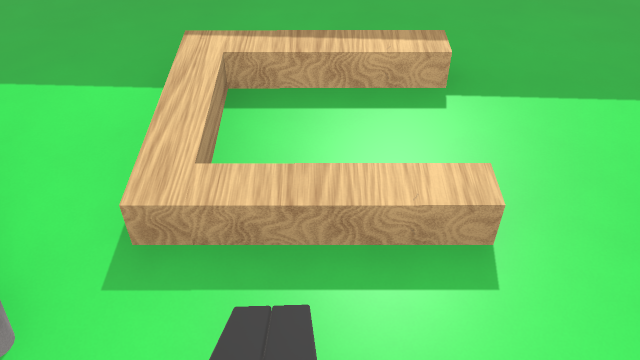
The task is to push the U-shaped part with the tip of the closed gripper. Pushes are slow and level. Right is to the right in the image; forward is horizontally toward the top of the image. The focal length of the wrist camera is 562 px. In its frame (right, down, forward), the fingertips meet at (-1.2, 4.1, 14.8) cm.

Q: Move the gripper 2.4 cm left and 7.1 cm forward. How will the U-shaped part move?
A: It slides, and turns clockwise by about 10° (seen from above).
